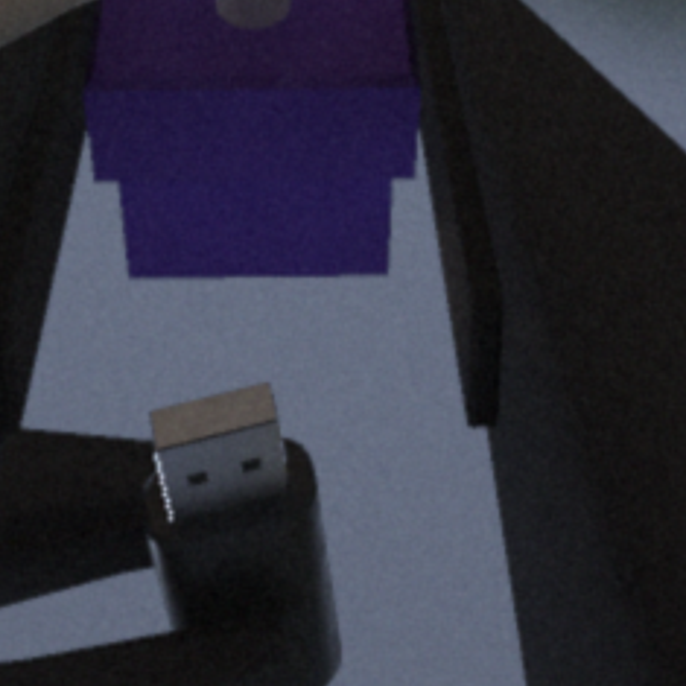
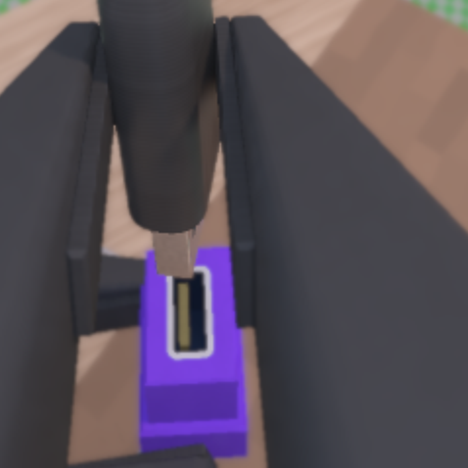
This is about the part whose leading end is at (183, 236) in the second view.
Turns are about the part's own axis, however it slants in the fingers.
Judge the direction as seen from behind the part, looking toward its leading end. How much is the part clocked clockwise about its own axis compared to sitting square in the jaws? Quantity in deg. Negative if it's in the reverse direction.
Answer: +12
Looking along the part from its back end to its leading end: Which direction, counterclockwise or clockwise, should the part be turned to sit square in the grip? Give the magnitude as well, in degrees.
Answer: Counterclockwise, 12°
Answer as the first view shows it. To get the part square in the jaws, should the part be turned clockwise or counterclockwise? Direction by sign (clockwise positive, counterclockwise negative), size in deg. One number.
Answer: +12
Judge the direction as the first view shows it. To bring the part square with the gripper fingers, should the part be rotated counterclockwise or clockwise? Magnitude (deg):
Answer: Clockwise, 12°
